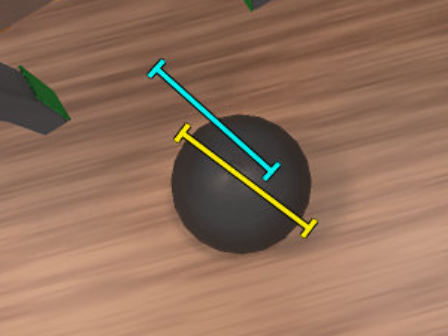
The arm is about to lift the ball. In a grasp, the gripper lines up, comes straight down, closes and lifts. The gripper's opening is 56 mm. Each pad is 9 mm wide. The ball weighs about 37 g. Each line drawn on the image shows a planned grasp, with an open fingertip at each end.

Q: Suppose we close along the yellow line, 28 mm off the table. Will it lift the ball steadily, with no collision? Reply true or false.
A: true
